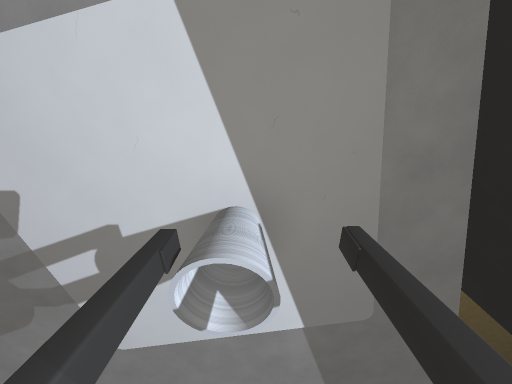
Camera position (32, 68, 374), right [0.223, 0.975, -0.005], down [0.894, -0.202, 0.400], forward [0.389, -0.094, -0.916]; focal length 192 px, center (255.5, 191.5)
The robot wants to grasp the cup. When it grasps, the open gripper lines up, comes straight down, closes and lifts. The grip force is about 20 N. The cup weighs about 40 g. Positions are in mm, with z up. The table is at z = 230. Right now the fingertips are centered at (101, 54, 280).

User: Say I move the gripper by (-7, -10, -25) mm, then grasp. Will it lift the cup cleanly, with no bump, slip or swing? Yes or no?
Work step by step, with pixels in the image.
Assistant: Open fingertips: (175, 212) and (311, 210)
Their height above the table: 25 mm
Way in: clear.
The fingers overlap it by 46 mm from their tips.
They meet a corner or a slope.
That's too steep for friction to hold.
Answer: No

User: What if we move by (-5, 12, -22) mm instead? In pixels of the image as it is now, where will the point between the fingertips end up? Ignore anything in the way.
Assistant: (275, 209)

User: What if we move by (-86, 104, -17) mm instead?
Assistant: (443, 20)

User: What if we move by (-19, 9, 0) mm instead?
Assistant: (267, 207)

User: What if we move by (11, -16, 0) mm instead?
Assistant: (237, 256)
